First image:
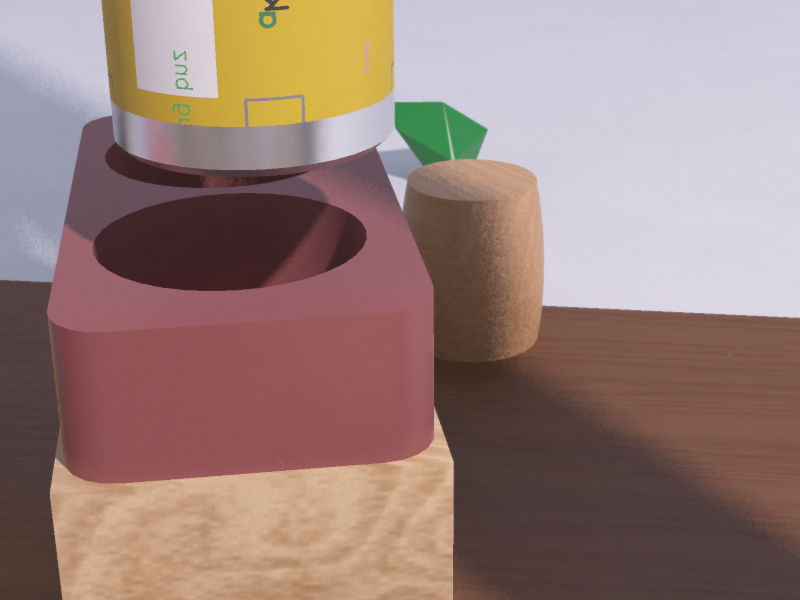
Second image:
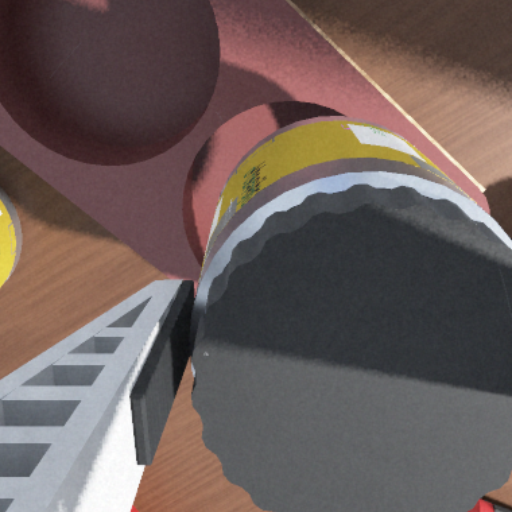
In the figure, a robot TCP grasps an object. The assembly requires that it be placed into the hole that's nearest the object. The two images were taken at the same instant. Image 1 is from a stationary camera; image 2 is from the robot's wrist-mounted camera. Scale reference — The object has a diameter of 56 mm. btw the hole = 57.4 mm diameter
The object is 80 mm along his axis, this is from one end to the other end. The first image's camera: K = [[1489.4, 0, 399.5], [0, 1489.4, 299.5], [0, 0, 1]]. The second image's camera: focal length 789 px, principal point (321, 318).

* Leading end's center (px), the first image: (255, 135)
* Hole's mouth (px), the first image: (230, 237)
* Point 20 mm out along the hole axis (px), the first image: (225, 146)
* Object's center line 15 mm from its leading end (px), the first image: (251, 62)
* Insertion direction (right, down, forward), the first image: [0.01, 0.92, 0.40]
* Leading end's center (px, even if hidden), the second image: (332, 235)
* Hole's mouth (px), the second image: (291, 212)
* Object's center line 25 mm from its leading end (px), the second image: (342, 267)
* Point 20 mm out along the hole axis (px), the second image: (294, 232)
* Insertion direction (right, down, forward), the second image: [-0.07, -0.37, 0.93]
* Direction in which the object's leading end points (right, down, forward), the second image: [-0.07, -0.37, 0.93]
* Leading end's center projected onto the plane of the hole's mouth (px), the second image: (324, 211)
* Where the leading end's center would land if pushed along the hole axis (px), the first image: (261, 247)

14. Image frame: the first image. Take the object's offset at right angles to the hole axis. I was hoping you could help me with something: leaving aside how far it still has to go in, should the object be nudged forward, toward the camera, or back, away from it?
back

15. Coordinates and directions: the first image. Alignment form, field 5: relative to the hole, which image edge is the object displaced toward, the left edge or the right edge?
Right edge
